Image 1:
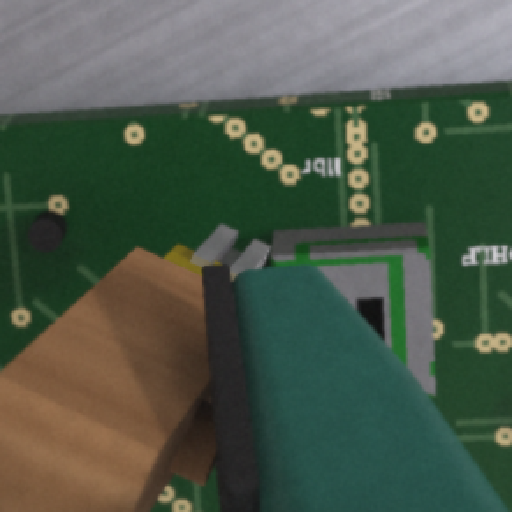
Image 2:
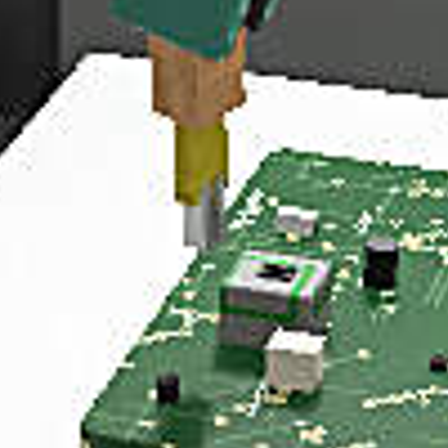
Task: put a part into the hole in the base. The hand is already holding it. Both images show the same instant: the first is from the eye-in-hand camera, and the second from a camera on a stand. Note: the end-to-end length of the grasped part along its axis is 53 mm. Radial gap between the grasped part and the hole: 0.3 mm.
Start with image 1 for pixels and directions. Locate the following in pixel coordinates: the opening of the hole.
(353, 327)
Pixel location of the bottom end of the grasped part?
(236, 258)
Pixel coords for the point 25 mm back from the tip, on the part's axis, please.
(166, 342)
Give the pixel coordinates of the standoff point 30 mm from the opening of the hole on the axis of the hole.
(357, 457)
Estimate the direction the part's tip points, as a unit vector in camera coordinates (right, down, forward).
[0.28, -0.25, 0.93]
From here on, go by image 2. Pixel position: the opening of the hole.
(277, 272)
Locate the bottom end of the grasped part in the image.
(204, 243)
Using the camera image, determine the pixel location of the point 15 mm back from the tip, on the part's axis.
(200, 150)
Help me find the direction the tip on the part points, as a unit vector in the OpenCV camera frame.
[0.09, 0.85, 0.53]
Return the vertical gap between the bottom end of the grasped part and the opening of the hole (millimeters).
7.1 mm
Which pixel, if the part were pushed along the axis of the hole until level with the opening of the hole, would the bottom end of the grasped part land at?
(202, 289)
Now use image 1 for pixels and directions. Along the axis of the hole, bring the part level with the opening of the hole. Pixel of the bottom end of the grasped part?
(240, 236)
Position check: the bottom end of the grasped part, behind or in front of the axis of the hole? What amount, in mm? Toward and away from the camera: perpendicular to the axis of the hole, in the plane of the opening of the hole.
In front, 7.3 mm
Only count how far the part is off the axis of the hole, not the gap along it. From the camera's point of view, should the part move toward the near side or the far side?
Toward the far side.
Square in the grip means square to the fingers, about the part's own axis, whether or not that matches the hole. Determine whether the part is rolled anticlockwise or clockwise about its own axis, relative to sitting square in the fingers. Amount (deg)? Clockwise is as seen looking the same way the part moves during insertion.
Clockwise, 27°
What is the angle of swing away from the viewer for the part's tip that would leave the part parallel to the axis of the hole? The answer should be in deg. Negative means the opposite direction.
-1
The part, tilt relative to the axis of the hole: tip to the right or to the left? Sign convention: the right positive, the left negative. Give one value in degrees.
8
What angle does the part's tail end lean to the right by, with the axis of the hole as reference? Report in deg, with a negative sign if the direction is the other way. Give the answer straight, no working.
-8
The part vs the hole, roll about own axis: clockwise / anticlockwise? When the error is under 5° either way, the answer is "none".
Clockwise
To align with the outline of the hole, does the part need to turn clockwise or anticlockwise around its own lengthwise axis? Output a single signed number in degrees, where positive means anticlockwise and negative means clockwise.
26
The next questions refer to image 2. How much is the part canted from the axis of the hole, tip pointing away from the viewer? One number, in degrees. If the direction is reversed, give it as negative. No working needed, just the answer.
7
